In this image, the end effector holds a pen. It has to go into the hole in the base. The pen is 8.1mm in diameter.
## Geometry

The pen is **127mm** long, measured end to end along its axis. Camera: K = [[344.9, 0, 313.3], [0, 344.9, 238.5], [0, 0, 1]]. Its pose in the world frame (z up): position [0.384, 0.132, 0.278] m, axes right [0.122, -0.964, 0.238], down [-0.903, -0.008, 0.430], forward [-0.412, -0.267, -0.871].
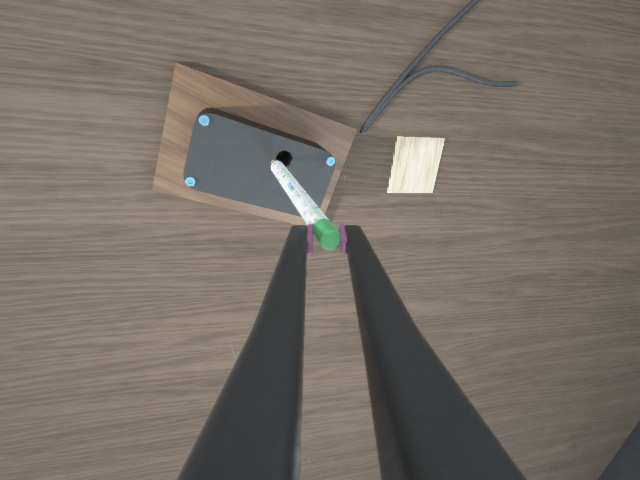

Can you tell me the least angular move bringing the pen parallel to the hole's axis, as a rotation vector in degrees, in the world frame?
[-2, 0, 0]
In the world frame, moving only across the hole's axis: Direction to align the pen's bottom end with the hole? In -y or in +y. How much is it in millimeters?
8 mm -y
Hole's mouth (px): [284, 159]
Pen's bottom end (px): [272, 160]
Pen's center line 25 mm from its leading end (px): [279, 169]
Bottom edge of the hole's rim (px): [284, 166]
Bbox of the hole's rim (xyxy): [276, 151, 292, 166]
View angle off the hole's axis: 16°
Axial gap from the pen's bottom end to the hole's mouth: 2 mm
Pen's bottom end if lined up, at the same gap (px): [284, 159]
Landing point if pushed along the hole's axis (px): [272, 159]
